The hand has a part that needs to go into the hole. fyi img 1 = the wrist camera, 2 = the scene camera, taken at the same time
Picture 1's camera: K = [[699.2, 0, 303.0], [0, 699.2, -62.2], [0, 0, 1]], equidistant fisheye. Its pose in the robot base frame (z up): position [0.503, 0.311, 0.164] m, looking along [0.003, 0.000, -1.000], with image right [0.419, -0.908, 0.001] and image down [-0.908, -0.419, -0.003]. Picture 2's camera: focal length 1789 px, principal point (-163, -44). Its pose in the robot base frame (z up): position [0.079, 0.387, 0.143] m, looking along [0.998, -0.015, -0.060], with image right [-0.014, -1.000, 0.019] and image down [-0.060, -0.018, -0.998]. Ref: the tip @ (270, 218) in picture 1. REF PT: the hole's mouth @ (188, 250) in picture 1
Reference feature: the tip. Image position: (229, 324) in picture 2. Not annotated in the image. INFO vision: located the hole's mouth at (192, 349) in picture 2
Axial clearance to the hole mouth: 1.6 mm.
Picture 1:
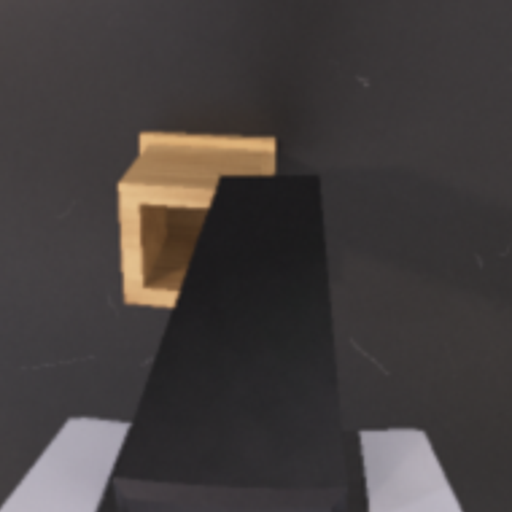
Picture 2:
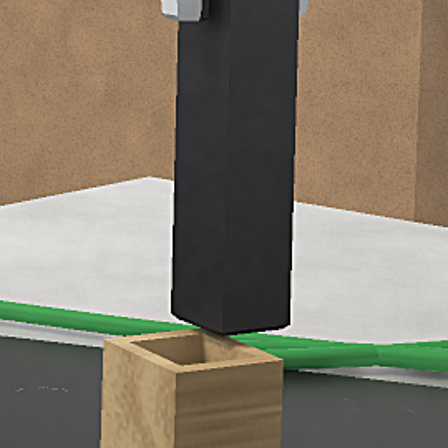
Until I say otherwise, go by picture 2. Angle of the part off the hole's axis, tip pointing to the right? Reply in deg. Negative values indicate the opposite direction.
0
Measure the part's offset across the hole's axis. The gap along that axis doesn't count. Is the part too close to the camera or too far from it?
Too far
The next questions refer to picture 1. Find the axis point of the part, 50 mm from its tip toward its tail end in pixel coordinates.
(253, 370)
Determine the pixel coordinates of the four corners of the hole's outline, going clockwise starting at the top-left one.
(139, 203), (236, 209), (237, 295), (142, 288)
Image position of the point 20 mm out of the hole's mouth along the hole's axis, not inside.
(169, 300)
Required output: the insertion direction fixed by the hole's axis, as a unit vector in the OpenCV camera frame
[0.00, 0.00, 1.00]
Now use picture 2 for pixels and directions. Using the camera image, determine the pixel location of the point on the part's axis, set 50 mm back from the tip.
(235, 91)
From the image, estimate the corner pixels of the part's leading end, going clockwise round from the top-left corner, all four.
(178, 319), (235, 312), (282, 329), (223, 336)
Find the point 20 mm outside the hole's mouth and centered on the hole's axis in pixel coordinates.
(195, 253)
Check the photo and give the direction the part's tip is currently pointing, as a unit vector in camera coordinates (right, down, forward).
[-0.02, 1.00, 0.05]
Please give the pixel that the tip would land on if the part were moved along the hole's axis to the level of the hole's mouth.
(229, 331)
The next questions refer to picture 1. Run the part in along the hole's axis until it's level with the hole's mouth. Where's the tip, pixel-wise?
(271, 214)
